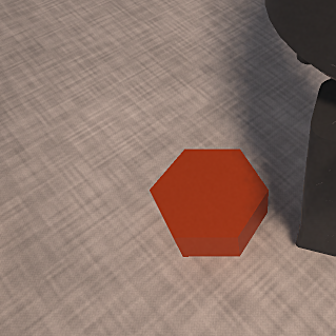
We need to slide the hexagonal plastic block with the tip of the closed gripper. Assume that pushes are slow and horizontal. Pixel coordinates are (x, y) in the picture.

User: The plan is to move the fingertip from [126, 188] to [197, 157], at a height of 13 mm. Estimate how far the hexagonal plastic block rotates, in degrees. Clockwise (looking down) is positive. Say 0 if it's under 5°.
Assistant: 35
